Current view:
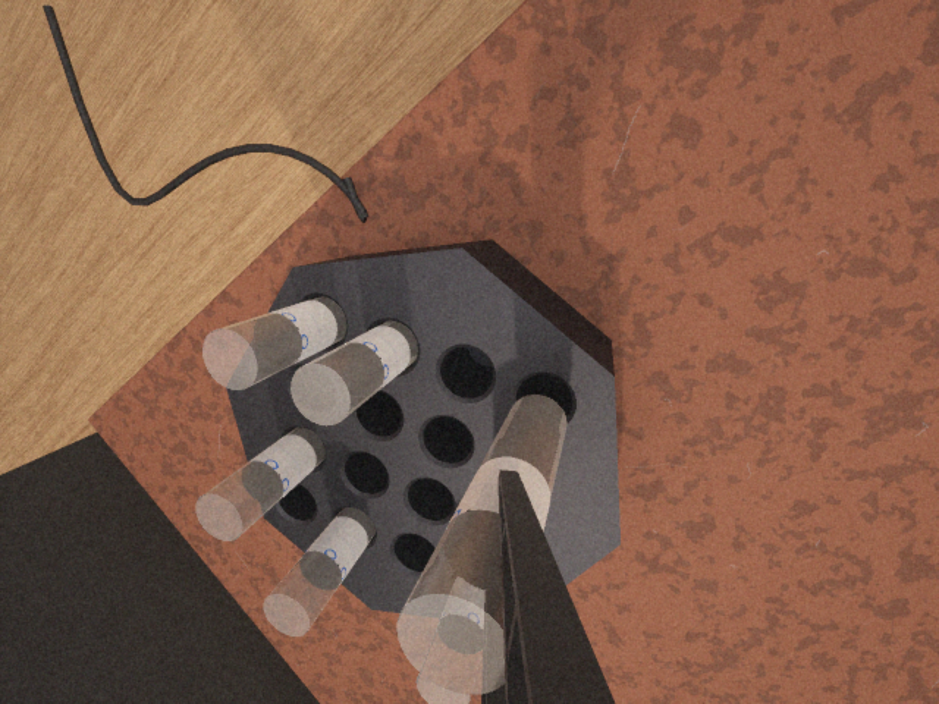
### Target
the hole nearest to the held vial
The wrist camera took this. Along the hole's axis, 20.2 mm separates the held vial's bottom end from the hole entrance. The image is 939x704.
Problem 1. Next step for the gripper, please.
It's lined up and straight, so guide it straight in.
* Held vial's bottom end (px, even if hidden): [537, 420]
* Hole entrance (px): [543, 402]
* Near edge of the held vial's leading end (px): [544, 397]
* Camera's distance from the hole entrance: 22.8 cm
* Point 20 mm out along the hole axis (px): [538, 419]
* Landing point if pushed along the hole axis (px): [542, 403]
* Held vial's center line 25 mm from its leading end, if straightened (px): [529, 447]
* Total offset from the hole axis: 0.0005 m
